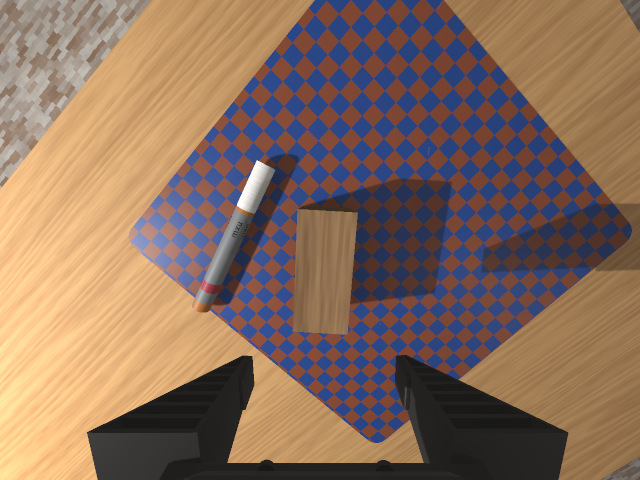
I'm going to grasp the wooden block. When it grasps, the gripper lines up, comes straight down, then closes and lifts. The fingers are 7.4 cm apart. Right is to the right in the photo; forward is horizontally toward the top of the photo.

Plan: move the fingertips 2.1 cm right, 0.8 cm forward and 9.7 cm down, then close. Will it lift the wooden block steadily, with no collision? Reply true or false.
false
